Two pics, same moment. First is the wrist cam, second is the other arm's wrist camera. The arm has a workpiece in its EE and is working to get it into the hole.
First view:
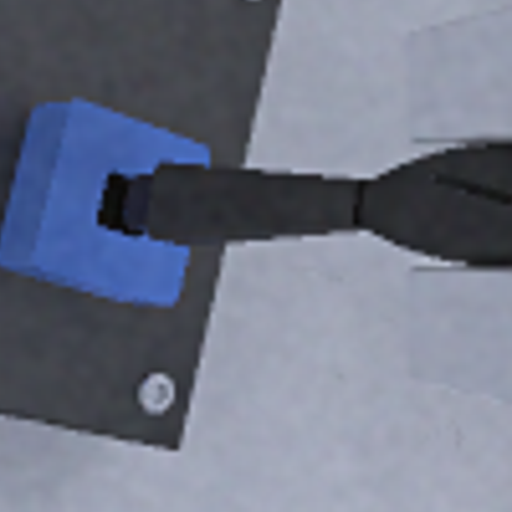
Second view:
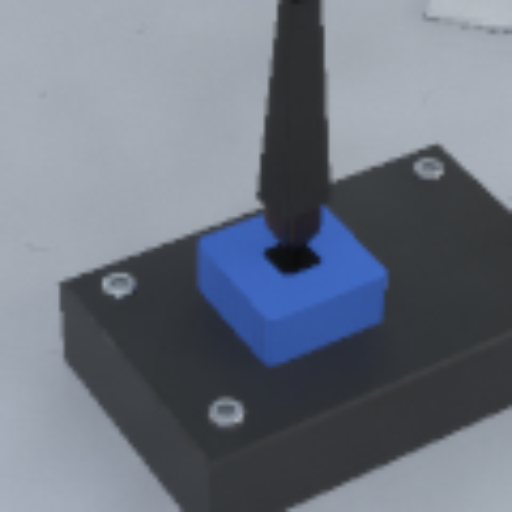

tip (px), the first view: (138, 204)
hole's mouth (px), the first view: (125, 205)
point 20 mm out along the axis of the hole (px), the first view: (245, 204)
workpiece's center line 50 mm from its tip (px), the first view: (502, 204)
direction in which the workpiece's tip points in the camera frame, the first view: [-0.67, 0.00, 0.74]
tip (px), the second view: (292, 239)
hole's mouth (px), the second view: (292, 256)
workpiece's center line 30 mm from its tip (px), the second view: (299, 29)
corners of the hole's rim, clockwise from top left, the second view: (259, 251), (299, 235), (325, 262), (285, 278)
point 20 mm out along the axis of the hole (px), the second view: (297, 123)
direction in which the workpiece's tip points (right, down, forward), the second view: [-0.09, 0.72, 0.69]
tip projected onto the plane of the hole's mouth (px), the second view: (291, 256)
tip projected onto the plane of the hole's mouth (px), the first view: (124, 204)
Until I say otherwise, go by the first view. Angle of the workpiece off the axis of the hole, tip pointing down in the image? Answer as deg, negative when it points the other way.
0
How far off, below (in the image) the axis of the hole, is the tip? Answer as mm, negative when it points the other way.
0.0
